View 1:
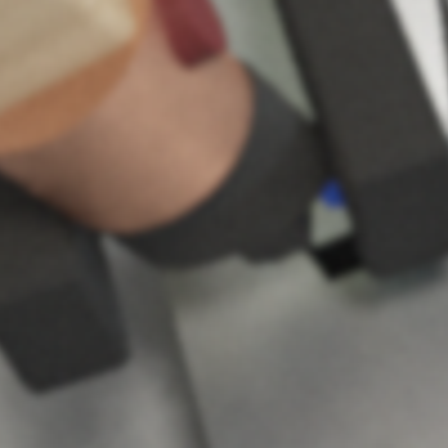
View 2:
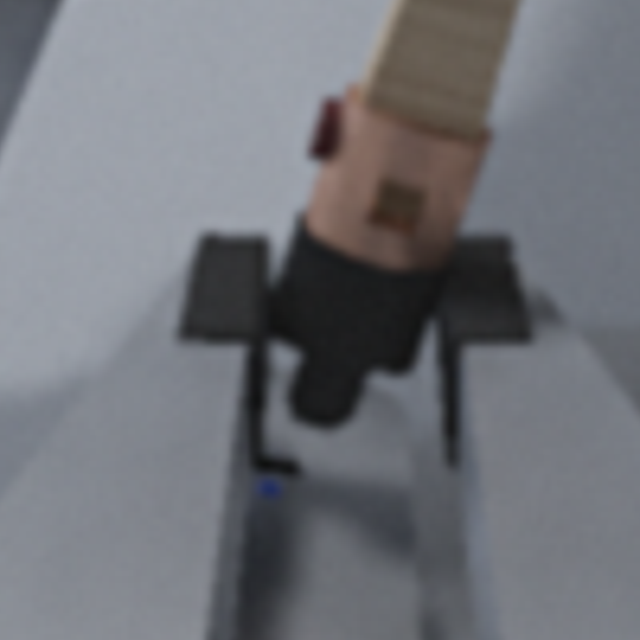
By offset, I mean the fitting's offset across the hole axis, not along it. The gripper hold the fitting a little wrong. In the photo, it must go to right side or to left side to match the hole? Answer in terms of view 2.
Left side

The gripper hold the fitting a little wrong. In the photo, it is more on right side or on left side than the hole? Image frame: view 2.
Right side

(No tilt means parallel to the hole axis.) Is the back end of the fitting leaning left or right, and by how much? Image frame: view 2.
Right, 9°
